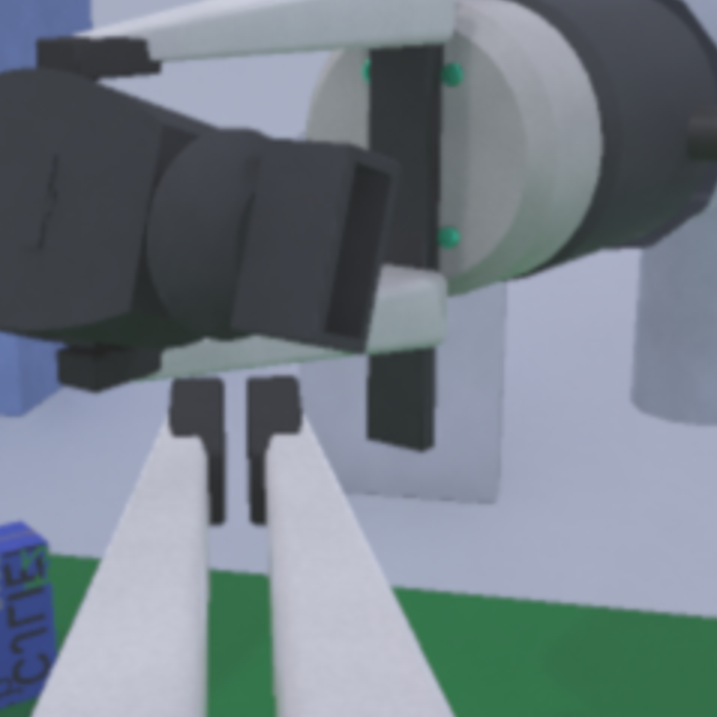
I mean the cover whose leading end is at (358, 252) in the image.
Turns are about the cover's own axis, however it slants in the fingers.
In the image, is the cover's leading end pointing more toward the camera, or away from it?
toward
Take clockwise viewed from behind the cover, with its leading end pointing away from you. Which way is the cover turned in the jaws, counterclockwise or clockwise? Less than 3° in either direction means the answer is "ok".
counterclockwise
